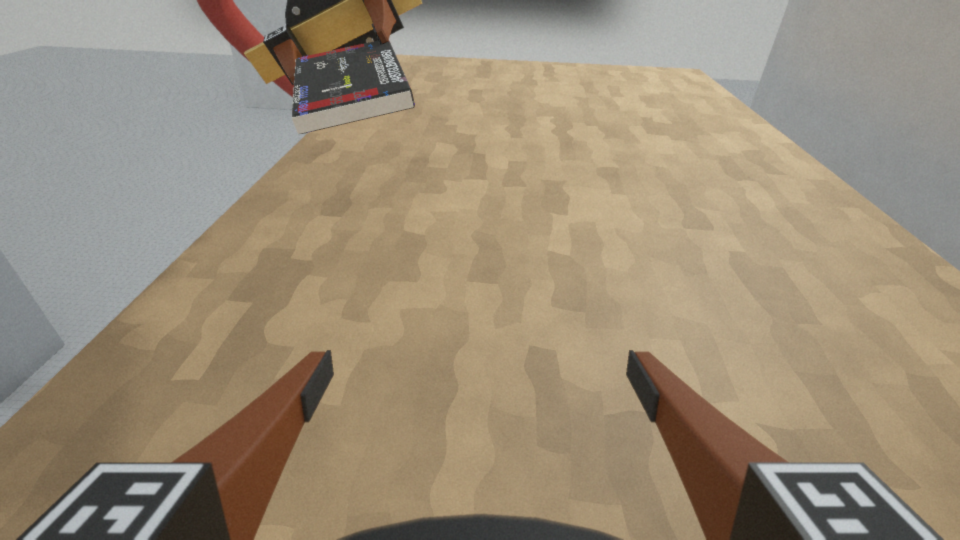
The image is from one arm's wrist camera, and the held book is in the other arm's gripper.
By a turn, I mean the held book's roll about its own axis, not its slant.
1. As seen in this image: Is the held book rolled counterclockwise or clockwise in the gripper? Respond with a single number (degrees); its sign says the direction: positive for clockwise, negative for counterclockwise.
14
